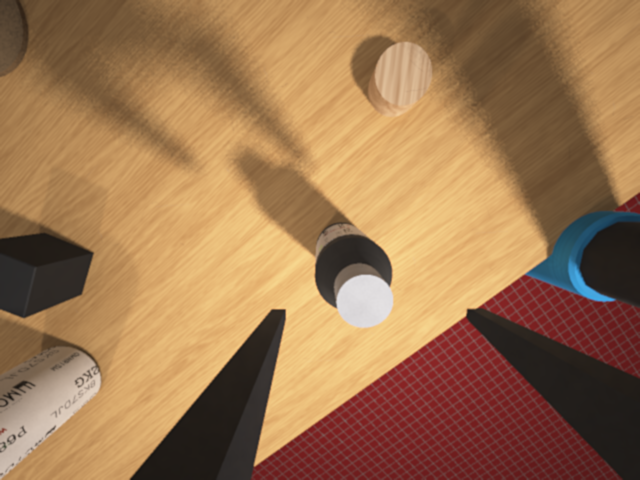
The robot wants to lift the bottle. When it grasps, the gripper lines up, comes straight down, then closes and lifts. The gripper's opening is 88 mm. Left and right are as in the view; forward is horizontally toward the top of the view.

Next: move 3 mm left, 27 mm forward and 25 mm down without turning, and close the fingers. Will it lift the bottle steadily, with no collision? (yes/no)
no

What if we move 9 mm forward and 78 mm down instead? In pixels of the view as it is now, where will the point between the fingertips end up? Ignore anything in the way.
(353, 255)

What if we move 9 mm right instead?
(395, 312)

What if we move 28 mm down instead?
(365, 290)

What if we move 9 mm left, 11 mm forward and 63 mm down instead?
(344, 257)
